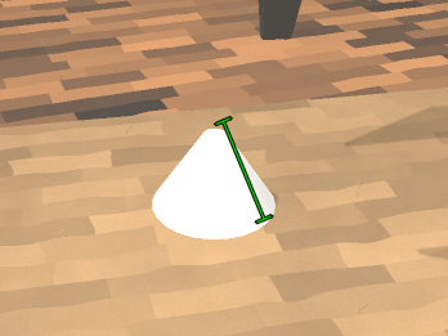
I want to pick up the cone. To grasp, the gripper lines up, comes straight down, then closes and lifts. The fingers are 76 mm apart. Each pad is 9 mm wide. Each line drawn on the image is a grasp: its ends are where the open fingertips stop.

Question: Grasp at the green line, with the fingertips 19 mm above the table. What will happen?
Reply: It slips out of the fingers as they lift.
